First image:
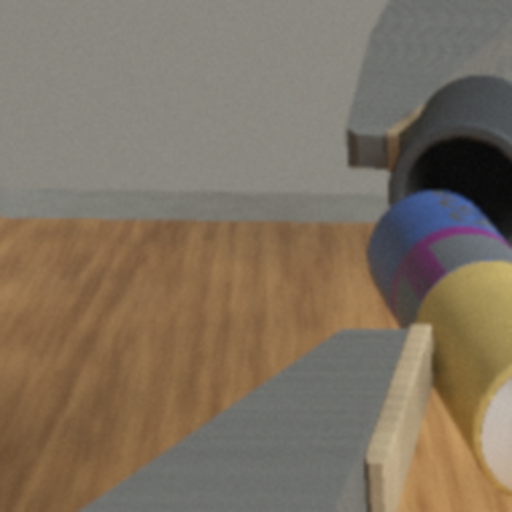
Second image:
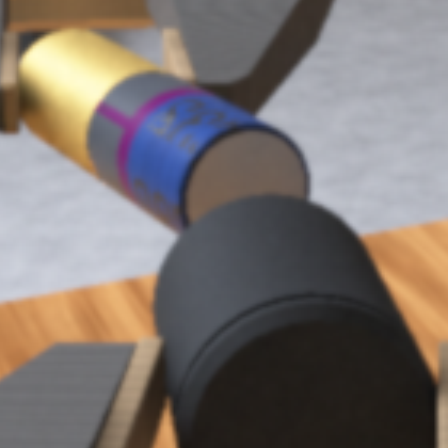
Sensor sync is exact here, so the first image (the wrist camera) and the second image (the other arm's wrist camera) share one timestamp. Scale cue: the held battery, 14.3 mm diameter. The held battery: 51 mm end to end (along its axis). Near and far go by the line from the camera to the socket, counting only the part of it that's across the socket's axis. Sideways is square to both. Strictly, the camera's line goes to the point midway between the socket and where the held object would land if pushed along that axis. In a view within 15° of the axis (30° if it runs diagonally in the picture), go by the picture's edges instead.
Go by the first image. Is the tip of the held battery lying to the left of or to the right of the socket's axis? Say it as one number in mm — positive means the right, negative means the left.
-1.7
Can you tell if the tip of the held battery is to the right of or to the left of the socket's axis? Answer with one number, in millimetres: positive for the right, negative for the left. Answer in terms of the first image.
-1.7
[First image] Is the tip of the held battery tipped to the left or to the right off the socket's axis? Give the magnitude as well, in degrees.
18 degrees left
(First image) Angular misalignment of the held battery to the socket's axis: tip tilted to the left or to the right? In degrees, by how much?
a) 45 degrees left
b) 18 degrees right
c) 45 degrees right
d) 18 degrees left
d
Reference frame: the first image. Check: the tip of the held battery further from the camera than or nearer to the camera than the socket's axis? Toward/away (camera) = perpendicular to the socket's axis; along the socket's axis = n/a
Nearer
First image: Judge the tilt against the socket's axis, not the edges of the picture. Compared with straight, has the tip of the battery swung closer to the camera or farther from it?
farther
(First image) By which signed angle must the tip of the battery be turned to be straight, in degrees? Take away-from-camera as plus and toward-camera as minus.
-7°
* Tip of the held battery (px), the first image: (429, 252)
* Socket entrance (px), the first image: (464, 197)
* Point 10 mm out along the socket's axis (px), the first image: (456, 220)
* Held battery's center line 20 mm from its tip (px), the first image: (472, 311)
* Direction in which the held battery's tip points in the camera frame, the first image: [-0.32, -0.31, 0.90]
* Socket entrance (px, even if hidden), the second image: (266, 301)
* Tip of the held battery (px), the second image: (247, 194)
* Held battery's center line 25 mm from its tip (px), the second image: (150, 136)
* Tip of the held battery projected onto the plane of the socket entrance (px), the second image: (280, 283)
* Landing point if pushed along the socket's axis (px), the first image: (454, 185)
